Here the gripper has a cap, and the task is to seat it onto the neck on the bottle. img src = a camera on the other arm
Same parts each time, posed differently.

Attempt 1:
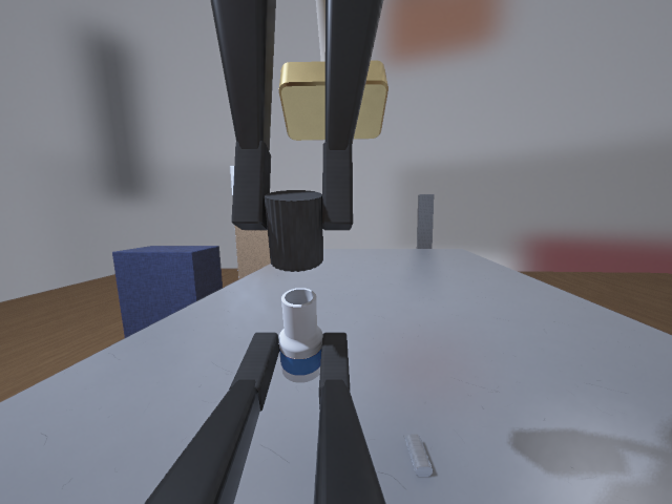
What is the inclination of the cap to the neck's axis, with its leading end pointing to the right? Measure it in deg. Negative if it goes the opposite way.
0
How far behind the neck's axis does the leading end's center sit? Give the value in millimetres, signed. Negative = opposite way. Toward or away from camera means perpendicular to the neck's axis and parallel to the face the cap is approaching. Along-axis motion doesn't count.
0.0
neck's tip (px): [299, 296]
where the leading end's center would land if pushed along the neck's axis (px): [299, 296]
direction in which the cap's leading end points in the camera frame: [-0.01, 0.92, 0.39]

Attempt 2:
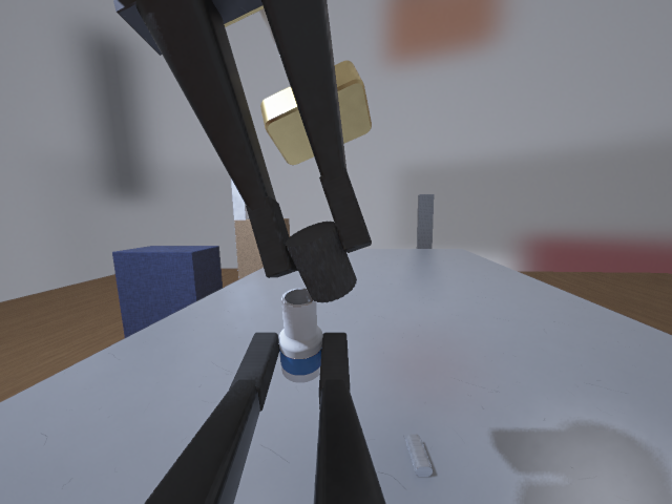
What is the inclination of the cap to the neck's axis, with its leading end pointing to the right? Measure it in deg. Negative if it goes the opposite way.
21
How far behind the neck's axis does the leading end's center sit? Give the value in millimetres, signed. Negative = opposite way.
0.4
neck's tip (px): [299, 296]
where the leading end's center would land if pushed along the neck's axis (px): [333, 294]
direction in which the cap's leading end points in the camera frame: [0.35, 0.85, 0.39]

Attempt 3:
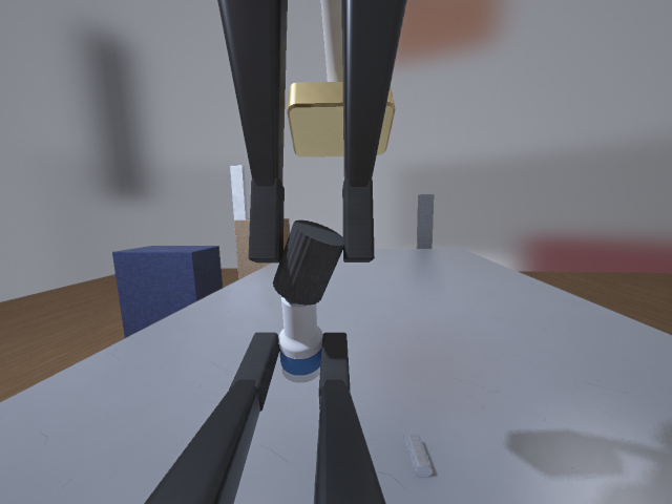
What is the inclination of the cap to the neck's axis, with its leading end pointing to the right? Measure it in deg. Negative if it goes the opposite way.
-21
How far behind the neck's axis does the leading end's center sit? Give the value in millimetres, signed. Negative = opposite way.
-2.7
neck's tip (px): [299, 296]
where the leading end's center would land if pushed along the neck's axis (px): [298, 300]
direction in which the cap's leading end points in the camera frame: [-0.37, 0.86, 0.34]
